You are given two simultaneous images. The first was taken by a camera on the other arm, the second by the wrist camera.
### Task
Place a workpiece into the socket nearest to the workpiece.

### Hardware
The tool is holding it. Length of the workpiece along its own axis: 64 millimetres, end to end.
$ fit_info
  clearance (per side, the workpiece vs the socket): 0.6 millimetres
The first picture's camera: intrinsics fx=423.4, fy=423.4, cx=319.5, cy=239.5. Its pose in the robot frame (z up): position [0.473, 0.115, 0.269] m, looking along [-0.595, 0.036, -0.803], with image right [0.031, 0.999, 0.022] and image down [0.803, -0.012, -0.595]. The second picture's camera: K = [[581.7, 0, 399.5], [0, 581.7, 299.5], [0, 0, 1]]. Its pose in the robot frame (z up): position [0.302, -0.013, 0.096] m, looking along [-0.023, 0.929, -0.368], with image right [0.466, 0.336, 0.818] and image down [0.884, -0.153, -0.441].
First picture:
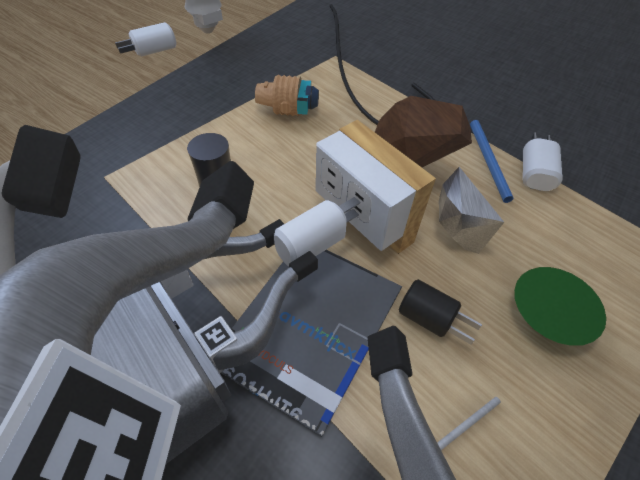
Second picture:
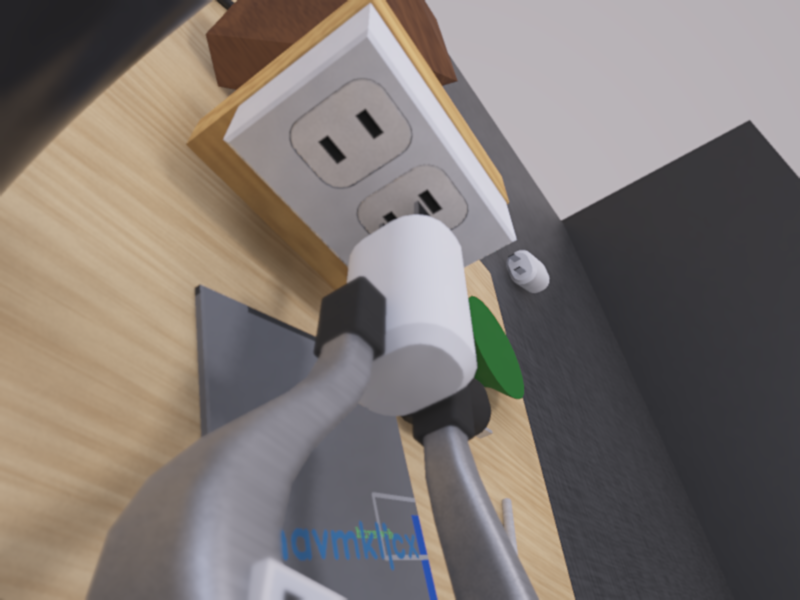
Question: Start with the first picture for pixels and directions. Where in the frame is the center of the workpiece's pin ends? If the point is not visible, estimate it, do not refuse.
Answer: (357, 206)
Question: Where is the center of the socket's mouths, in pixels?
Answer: (358, 202)
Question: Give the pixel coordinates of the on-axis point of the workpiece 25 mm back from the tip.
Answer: (329, 222)
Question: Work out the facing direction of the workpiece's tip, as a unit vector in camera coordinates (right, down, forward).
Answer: [0.79, -0.49, 0.38]
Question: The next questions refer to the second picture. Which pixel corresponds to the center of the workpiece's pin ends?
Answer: (404, 219)
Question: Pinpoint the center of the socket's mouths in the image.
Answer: (412, 212)
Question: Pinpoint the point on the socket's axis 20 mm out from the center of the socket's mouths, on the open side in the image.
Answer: (414, 253)
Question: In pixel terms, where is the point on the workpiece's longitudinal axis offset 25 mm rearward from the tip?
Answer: (405, 270)
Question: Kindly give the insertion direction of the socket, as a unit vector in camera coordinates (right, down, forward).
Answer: [-0.02, -0.66, 0.75]
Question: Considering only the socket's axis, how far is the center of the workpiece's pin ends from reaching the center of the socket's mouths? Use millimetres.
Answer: 1.0 mm
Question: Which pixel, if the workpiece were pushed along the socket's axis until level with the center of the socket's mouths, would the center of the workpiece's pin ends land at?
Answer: (404, 217)
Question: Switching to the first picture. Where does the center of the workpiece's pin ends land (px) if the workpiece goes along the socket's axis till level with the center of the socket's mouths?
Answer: (358, 205)
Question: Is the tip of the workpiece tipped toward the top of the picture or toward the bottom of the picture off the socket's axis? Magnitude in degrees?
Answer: Down, 1 deg
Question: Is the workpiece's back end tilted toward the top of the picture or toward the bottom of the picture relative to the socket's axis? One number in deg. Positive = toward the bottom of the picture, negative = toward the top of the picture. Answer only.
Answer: -1
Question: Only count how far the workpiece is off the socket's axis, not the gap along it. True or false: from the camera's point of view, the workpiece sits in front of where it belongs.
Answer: False
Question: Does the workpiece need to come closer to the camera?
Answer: Yes.
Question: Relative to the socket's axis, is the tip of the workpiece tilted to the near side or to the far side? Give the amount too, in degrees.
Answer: Near side, 1 deg
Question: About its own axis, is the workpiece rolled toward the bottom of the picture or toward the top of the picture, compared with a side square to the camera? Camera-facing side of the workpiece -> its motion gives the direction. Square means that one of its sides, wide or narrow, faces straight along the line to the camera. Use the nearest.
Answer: Up
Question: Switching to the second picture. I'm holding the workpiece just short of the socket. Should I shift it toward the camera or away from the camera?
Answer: I should shift it toward the camera.
